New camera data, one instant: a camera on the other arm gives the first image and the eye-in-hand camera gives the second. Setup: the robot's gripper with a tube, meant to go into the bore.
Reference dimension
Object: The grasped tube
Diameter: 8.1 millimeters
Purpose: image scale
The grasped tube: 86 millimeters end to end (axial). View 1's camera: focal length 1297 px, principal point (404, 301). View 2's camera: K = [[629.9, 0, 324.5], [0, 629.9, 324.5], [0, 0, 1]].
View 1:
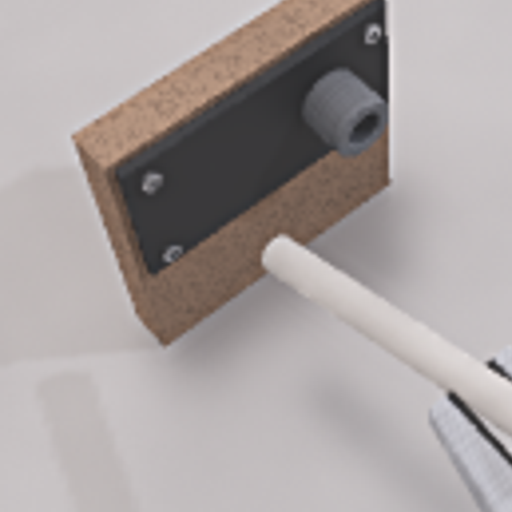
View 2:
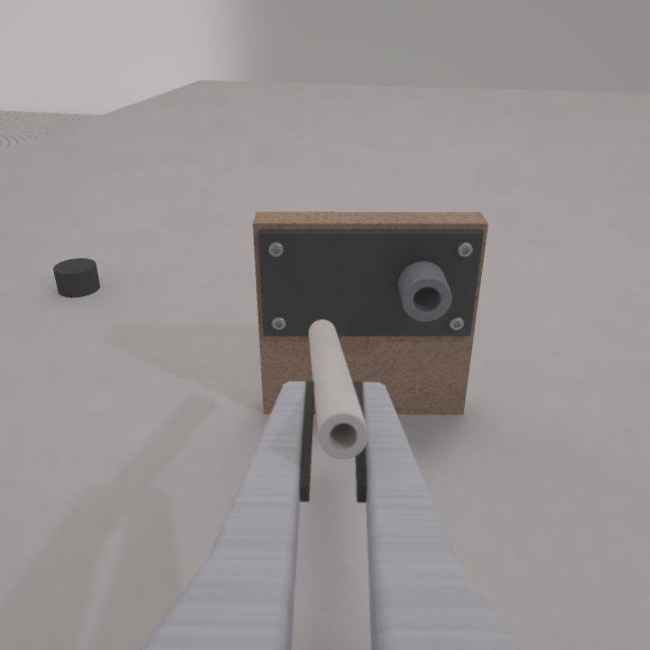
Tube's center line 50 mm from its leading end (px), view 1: (440, 362)
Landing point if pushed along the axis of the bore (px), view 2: (322, 319)
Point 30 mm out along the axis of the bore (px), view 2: (443, 351)
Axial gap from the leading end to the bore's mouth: 8 mm
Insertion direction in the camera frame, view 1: [-0.67, -0.64, 0.38]
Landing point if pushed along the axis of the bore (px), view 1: (253, 229)
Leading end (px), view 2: (322, 333)

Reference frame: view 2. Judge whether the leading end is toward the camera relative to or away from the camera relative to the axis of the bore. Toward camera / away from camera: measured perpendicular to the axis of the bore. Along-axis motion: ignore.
Away

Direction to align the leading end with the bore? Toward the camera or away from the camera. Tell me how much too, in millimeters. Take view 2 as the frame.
Toward, 1 mm
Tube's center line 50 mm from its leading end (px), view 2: (331, 377)
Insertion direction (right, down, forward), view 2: [0.00, -0.48, 0.88]
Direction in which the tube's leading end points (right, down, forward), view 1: [-0.67, -0.43, 0.61]

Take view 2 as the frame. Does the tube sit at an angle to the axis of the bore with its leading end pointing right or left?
Left

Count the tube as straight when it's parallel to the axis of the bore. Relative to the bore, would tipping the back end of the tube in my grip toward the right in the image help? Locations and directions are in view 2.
No

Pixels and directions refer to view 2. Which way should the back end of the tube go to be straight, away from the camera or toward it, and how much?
Away from the camera, 17 degrees.

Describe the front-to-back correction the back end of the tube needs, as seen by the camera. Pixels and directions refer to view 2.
Leaning away from the camera
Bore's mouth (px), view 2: (427, 300)

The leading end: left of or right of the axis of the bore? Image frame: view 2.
Left

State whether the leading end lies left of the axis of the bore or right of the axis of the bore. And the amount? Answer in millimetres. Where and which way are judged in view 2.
Left, 32 mm
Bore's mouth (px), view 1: (365, 130)
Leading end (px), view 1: (278, 254)
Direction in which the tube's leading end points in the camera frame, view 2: [-0.04, -0.18, 0.98]

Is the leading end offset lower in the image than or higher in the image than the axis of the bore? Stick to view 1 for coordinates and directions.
Lower

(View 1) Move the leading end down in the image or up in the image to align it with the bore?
Up
